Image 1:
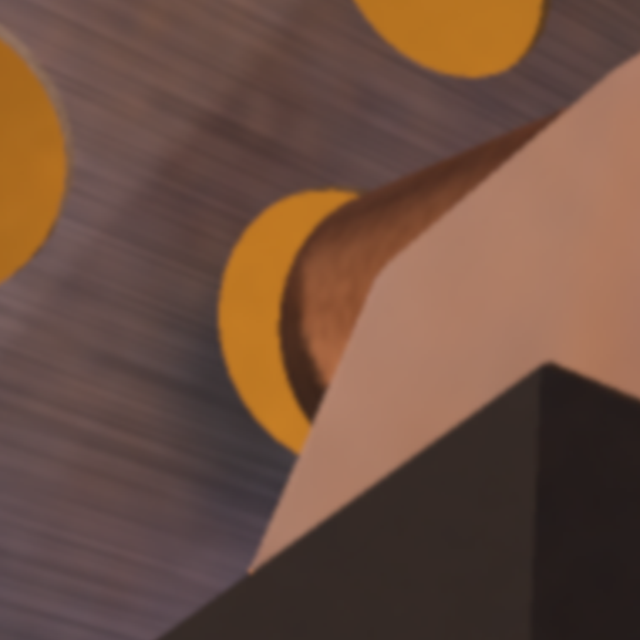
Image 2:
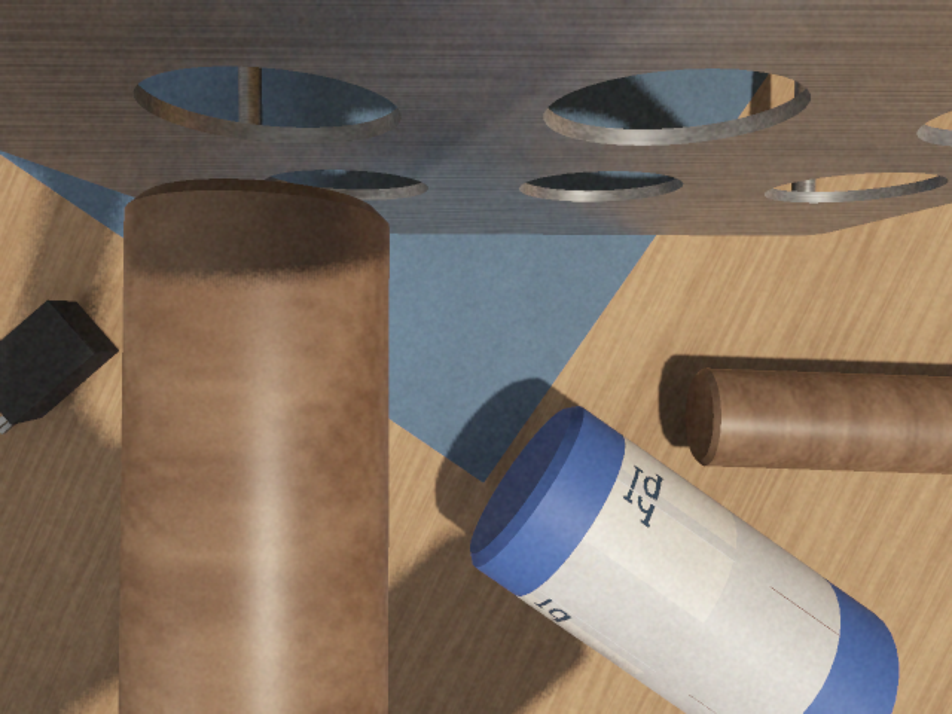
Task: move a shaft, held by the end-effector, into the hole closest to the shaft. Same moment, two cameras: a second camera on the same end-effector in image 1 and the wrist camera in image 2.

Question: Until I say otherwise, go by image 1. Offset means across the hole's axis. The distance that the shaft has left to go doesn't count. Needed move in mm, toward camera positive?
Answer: -2 mm
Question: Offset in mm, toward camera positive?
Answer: 2 mm
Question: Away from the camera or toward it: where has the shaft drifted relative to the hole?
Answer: Toward it
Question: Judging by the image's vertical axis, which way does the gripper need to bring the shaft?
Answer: Up
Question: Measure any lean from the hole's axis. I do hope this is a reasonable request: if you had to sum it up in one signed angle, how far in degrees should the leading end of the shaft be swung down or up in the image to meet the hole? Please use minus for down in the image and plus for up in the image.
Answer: -3°
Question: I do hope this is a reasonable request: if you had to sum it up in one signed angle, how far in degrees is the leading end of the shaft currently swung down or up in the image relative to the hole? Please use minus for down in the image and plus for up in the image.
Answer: +3°
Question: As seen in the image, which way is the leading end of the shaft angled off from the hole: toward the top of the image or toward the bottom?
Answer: top
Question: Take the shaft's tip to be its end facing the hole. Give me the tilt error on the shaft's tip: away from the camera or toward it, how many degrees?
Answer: Away from the camera, 3°
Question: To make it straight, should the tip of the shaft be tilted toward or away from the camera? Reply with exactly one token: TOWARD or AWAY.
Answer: TOWARD
